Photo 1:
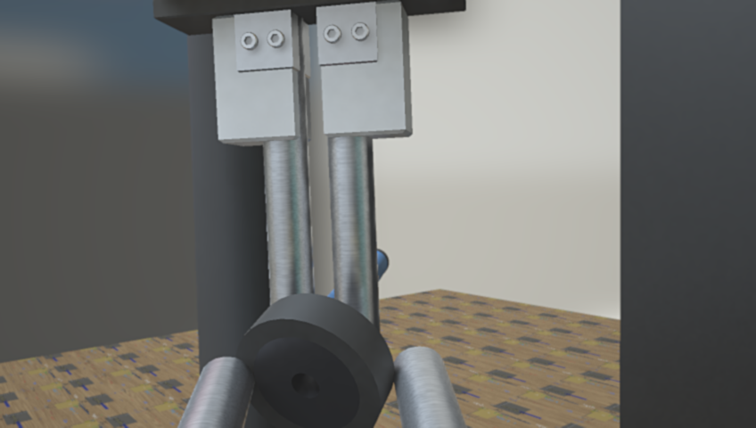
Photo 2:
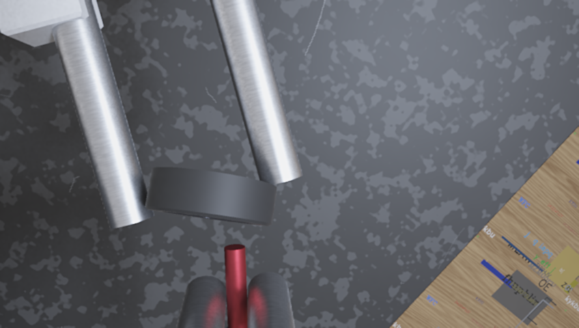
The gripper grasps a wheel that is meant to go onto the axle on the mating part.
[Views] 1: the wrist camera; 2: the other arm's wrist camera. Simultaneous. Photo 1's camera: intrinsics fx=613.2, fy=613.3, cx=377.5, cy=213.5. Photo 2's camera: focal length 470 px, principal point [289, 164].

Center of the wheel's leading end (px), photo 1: [325, 355]
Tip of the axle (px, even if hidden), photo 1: [310, 348]
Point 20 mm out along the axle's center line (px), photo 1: [287, 378]
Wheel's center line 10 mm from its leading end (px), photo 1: [308, 380]
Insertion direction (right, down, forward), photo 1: [0.17, -0.16, 0.97]
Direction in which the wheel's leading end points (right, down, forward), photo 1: [0.33, -0.42, 0.85]
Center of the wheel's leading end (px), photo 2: [209, 218]
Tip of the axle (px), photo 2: [234, 247]
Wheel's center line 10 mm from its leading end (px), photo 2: [214, 185]
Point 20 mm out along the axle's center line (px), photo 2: [231, 184]
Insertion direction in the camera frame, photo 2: [0.03, 0.99, 0.13]
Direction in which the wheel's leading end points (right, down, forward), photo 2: [-0.13, 0.98, -0.15]
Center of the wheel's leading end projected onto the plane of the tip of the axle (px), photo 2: [211, 250]
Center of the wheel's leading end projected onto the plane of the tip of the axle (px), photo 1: [334, 341]
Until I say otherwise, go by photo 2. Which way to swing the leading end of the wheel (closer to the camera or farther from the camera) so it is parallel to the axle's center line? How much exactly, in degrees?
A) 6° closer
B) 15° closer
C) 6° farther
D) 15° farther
D
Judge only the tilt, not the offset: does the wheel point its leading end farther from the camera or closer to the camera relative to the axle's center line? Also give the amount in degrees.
Closer, 15°
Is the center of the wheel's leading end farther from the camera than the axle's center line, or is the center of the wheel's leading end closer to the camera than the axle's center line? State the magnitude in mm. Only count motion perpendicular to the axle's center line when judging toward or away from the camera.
Closer, 1.7 mm
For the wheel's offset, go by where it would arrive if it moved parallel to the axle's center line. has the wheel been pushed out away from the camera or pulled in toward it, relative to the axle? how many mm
pulled in toward the camera, 1.7 mm
